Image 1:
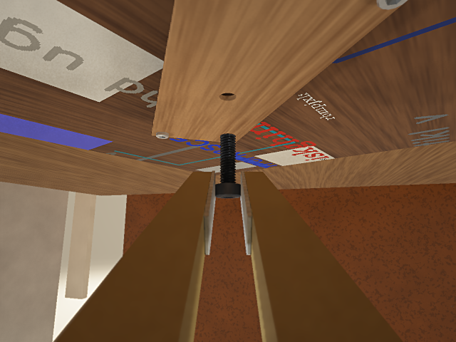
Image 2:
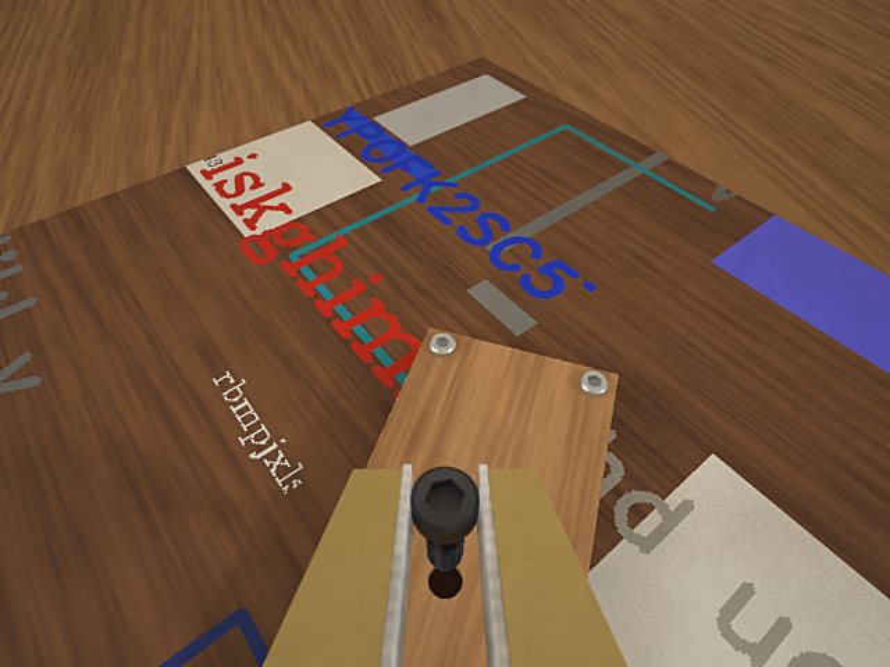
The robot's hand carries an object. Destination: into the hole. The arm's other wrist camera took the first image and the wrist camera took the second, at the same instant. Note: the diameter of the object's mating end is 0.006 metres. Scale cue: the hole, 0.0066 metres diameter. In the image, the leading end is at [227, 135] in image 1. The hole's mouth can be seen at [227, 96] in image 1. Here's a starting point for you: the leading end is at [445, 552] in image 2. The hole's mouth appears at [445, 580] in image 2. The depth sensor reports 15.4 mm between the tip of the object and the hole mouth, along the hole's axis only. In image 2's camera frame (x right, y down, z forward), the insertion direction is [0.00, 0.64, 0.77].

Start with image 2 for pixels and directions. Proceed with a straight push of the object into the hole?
Yes. It's lined up and straight, so push it straight in.
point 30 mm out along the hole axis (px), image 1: [227, 174]
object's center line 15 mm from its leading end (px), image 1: [227, 175]
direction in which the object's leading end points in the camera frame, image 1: [0.00, -0.98, 0.19]
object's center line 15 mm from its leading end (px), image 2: [445, 519]
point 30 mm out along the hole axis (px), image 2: [445, 520]
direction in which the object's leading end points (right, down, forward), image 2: [0.00, 0.63, 0.77]
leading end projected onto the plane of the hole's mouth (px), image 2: [445, 579]
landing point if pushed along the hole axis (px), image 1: [227, 97]
